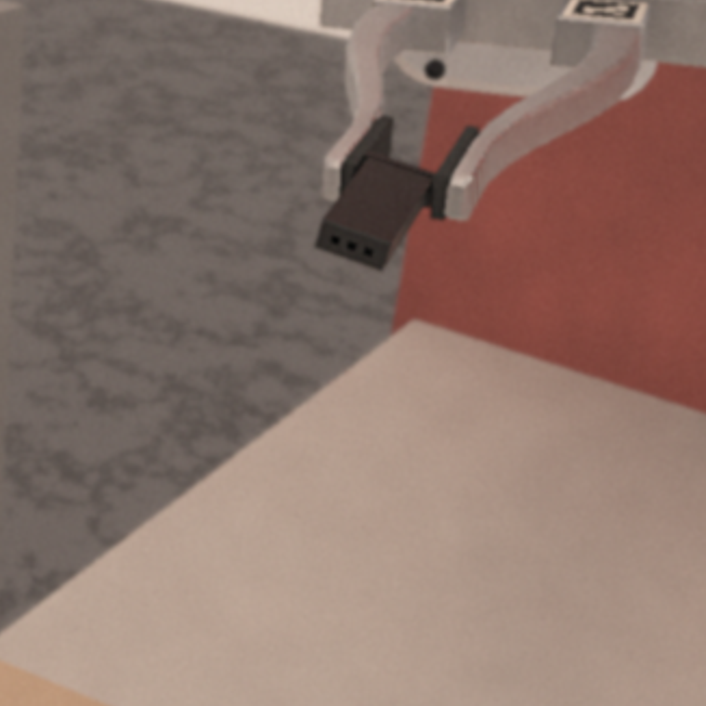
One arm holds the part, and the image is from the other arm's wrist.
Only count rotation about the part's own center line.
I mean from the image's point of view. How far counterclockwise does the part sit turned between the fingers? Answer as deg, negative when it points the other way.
-11
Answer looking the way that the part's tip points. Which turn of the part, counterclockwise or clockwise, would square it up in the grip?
clockwise
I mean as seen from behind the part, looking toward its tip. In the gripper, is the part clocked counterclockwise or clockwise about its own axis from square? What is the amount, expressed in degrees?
11° counterclockwise
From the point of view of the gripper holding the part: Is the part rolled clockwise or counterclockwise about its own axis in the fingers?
counterclockwise
